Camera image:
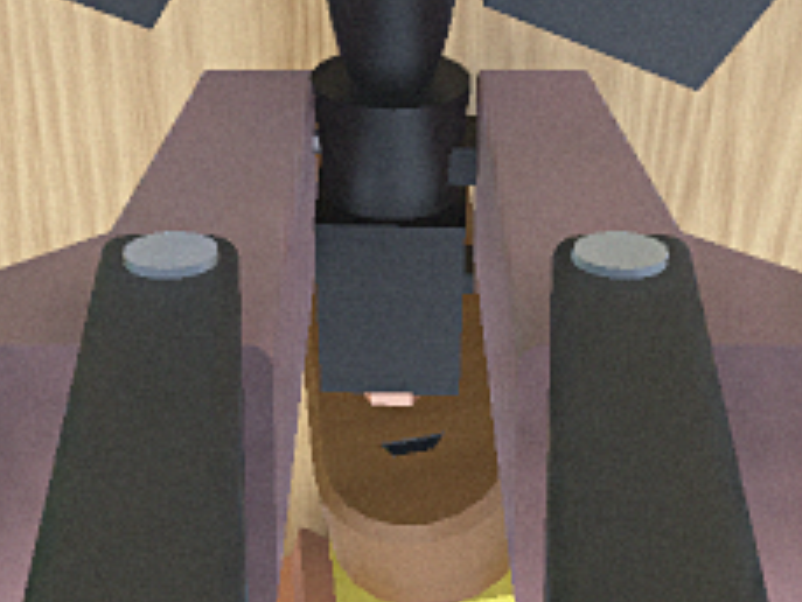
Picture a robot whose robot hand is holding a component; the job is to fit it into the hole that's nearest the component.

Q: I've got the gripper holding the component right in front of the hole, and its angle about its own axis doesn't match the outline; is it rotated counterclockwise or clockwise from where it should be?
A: It's rotated 9° clockwise from where it should be.
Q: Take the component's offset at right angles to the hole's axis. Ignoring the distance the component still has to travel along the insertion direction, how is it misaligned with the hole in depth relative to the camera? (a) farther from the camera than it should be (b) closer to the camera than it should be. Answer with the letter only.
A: b
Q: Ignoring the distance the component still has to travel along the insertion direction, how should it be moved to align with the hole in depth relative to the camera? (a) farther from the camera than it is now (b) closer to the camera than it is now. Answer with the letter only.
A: a
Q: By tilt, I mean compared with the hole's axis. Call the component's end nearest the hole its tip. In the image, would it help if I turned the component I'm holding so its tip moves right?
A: Yes
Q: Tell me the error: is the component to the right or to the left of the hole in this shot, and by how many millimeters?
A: To the left, 1.0 millimeters
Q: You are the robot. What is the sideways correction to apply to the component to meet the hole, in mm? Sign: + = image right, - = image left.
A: +1.0 mm
